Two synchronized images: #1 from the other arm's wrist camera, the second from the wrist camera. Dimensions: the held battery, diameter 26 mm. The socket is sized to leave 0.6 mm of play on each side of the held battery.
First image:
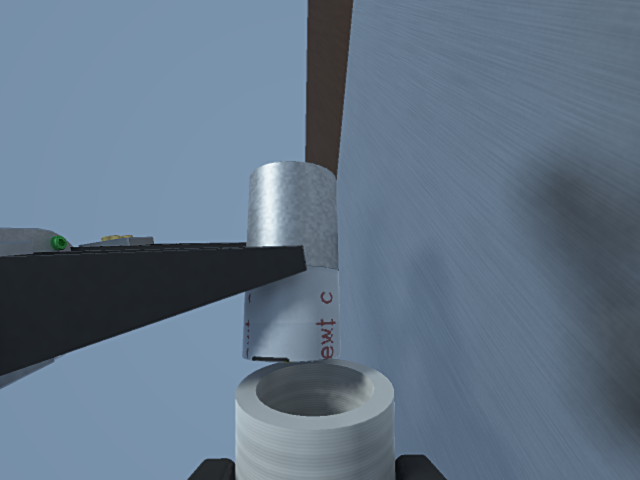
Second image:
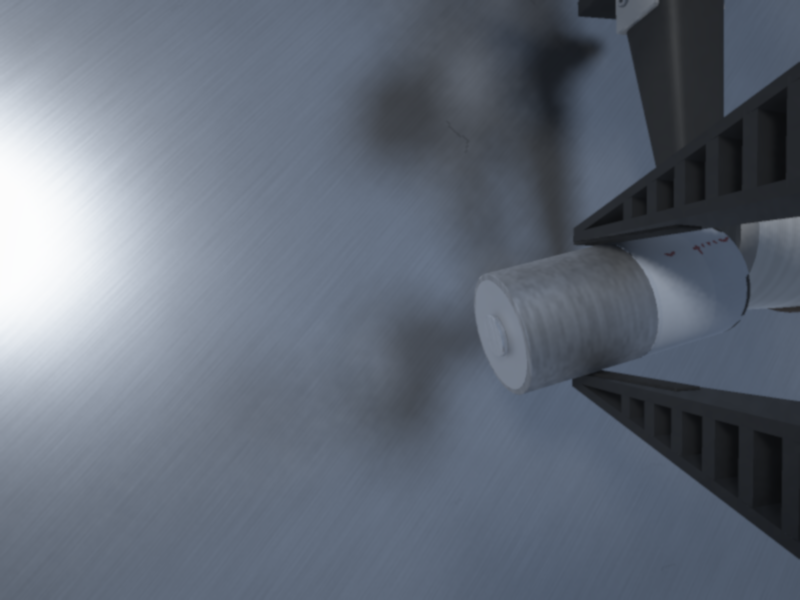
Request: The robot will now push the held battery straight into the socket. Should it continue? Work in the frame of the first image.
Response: No. Tilt the held battery's back end 11.3° closer to the camera, pivoting on its tip. Move the held battery 5.6 mm right and 10.0 mm closer to the camera. Then guide it straight in.
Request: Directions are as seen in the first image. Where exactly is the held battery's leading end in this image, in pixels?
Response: (292,355)
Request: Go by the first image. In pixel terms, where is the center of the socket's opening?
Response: (315,384)
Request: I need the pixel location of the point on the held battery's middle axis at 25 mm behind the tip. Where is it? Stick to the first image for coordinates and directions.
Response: (292,262)
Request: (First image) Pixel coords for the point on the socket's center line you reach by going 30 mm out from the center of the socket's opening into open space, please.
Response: (314,256)
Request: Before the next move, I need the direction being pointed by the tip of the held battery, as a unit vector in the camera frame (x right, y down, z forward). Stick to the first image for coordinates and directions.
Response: [0.01, 0.97, -0.23]
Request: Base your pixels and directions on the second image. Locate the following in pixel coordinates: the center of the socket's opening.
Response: (692,237)
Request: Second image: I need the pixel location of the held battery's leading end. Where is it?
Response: (700,277)
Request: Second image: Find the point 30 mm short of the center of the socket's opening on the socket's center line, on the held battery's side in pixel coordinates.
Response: (577,241)
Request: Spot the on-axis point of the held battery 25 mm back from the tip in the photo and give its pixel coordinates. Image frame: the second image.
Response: (603,305)
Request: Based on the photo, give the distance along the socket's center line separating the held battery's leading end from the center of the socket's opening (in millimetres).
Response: 3.6
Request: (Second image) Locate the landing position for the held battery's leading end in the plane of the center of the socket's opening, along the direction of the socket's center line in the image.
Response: (714,277)
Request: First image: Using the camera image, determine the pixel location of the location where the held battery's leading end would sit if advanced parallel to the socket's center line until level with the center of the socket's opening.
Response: (292,369)
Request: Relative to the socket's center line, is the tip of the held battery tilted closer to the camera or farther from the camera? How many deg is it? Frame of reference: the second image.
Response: 0.9° farther
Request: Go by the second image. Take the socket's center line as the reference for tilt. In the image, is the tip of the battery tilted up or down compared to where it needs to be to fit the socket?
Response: up
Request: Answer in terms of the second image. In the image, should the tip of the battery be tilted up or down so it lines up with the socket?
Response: down
